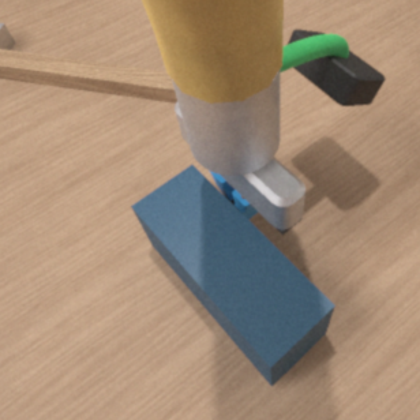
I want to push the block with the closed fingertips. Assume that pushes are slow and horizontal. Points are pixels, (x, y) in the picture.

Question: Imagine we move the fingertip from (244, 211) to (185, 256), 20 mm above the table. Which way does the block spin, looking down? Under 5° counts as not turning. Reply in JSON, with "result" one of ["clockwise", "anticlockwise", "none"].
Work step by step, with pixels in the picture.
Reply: In the picture, it goes mostly left.
The center of mass is at (230, 271). Projected to the push's height, it's at (232, 278).
The push's line passes above the center of mass.
Pushing left, above the center of mass, turns it counterclockwise.
Answer: {"result": "anticlockwise"}
